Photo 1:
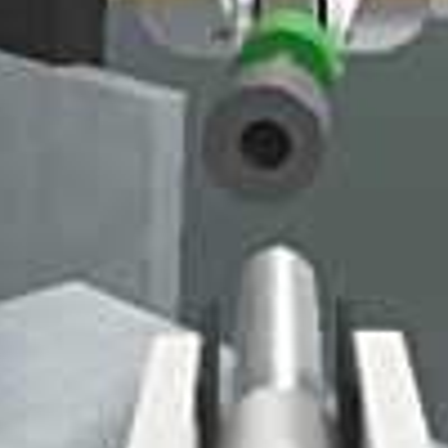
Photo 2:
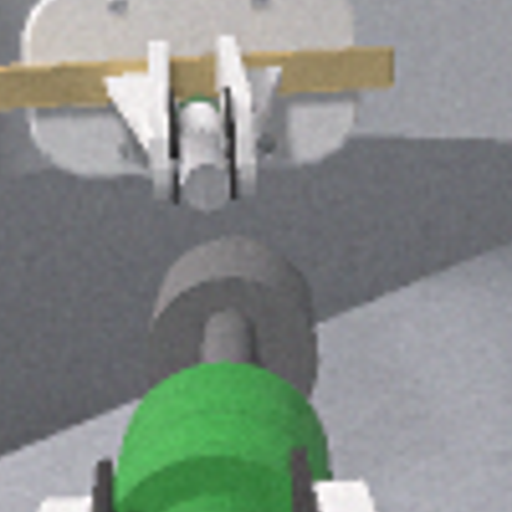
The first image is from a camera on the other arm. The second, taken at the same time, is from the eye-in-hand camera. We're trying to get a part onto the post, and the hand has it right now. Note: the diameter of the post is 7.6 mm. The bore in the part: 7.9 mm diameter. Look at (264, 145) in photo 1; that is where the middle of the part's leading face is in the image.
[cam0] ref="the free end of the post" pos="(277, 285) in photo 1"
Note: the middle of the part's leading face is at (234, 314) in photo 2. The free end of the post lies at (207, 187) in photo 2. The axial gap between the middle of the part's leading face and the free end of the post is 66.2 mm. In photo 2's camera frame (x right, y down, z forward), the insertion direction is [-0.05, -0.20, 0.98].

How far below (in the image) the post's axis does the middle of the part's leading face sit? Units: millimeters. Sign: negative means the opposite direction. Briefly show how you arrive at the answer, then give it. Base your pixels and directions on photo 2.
Leading end at (234, 314), post at (207, 187)
Gap along the axis ≈ 66.2 mm
Pushed straight on, it lands at (217, 201)
Its miss has a component of 13.8 px toward the bottom of the picture
Scale that way ≈ 6.25 px/mm
Offset = 13.8 / 6.25 = 2.2 mm
Answer: +2.2
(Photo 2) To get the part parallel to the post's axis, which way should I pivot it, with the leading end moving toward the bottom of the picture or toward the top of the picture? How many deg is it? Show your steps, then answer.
Leading end at (234, 314)
50 mm back along its center line: (224, 470)
If it were straight, that would be at (258, 469)
The difference has a component of 1.6 px toward the bottom of the picture
At about 10.92 px/mm, that's 1.6 / 10.92 = 0.1 mm
Its tail end leans asin(0.1 / 50) = 0° that way
Answer: 0°
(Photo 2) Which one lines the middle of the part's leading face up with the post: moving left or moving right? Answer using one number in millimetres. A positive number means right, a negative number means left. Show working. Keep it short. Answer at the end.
Leading end at (234, 314), post at (207, 187)
Gap along the axis ≈ 66.2 mm
Pushed straight on, it lands at (217, 201)
Its miss has a component of 10.5 px right
Scale that way ≈ 6.37 px/mm
Offset = 10.5 / 6.37 = 1.6 mm
Answer: -1.6
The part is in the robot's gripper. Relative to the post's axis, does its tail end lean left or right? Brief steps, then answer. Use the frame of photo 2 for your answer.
Leading end at (234, 314)
50 mm back along its center line: (224, 470)
If it were straight, that would be at (258, 469)
The difference has a component of 33.4 px left
At about 11.53 px/mm, that's 33.4 / 11.53 = 2.9 mm
Its tail end leans asin(2.9 / 50) = 3° that way, so its leading end points right
Answer: Left
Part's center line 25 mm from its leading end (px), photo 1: (274, 107)
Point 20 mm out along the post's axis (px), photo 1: (276, 225)
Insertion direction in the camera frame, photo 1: [0.03, 0.18, -0.98]
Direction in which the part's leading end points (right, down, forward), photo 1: [-0.03, 0.18, -0.98]
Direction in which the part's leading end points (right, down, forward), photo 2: [0.00, -0.21, 0.98]
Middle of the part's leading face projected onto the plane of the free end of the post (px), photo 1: (262, 307)
